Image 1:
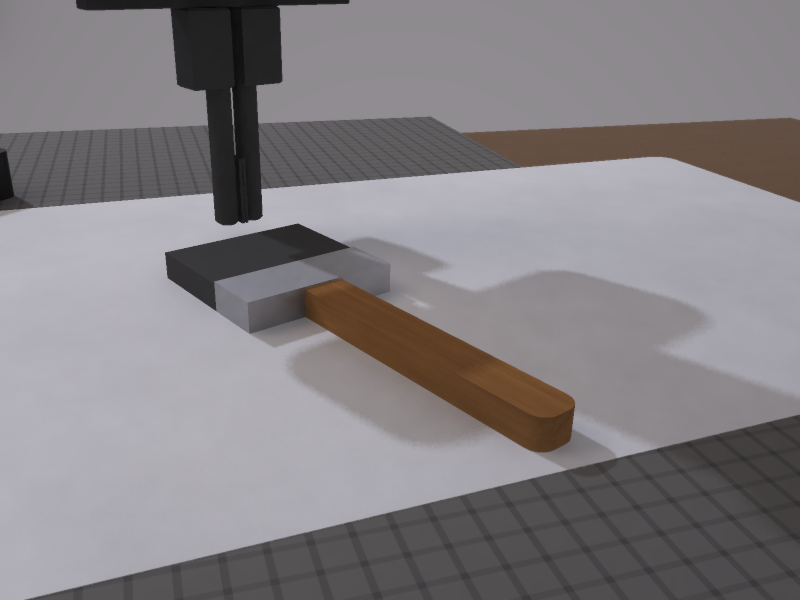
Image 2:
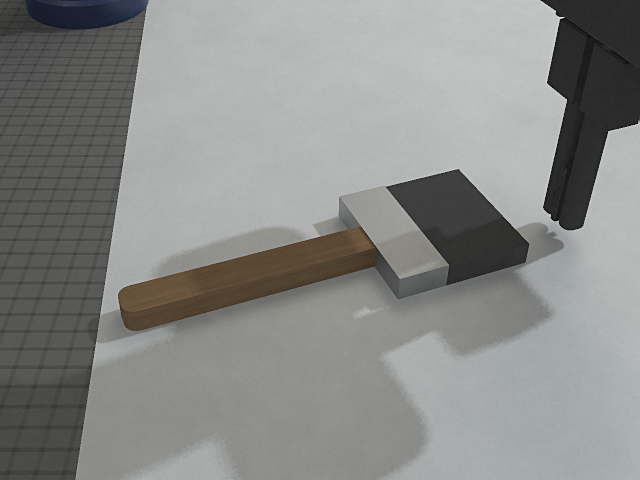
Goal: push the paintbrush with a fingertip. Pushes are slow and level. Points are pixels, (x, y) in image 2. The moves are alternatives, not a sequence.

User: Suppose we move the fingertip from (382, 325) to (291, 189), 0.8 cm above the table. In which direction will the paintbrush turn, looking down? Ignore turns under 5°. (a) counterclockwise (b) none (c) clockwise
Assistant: c

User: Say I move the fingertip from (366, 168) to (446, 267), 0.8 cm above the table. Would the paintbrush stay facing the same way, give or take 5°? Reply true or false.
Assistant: false

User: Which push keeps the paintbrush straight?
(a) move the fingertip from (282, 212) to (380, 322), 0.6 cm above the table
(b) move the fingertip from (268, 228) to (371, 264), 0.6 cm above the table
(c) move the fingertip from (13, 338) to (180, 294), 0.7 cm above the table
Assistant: (c)

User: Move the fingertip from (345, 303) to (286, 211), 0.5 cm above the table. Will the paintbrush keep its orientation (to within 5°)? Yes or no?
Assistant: No

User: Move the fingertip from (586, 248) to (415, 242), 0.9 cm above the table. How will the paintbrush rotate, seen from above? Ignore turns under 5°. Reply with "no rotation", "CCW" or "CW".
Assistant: no rotation

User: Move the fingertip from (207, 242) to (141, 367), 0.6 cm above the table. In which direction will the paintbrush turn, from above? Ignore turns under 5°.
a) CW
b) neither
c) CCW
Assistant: c

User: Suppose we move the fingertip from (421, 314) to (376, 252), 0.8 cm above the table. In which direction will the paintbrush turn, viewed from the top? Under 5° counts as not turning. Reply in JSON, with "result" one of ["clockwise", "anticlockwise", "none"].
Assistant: {"result": "none"}

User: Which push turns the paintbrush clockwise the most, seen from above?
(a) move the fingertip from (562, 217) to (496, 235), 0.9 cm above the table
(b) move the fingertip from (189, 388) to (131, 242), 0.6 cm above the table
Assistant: (b)

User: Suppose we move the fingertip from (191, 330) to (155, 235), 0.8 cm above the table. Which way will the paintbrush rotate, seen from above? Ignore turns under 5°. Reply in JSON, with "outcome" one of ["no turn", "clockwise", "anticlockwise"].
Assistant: {"outcome": "clockwise"}

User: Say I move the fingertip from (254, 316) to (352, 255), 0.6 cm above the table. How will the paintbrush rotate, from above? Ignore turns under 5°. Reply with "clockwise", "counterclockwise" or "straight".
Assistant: clockwise
